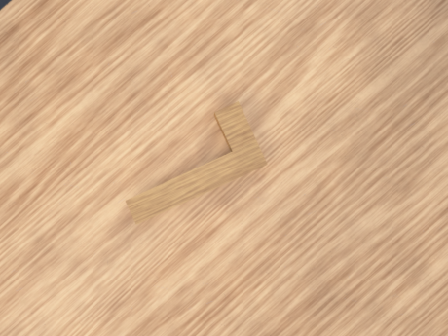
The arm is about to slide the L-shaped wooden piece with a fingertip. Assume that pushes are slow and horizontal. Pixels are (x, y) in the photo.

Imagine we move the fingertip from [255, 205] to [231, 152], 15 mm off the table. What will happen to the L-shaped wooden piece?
It slides, and turns counterclockwise by about 20° (seen from above).
